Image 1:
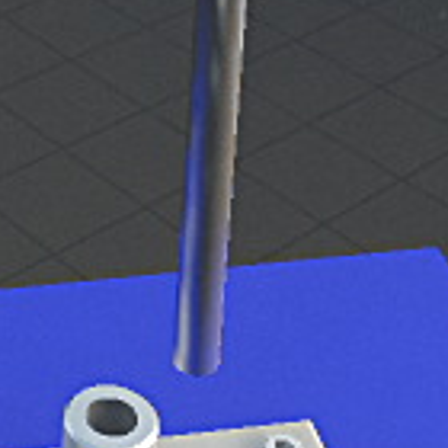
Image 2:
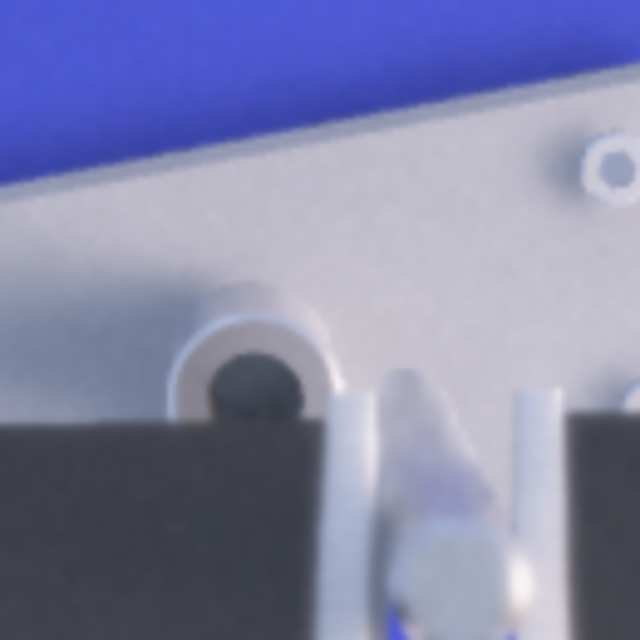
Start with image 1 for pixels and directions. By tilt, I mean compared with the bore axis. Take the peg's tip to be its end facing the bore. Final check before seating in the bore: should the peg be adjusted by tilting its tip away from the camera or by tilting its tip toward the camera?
It should be adjusted by tilting its tip 3° away from the camera.

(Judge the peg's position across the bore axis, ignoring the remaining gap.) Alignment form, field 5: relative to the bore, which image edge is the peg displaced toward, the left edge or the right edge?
Right edge

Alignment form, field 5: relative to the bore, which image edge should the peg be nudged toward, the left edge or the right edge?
Left edge

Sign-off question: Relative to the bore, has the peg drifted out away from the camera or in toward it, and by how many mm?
Out away from the camera, 1.8 mm

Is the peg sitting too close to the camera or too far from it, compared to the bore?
Too far

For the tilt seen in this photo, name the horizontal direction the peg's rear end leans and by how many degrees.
Left, 2°

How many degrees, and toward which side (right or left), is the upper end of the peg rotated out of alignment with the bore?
2° to the left
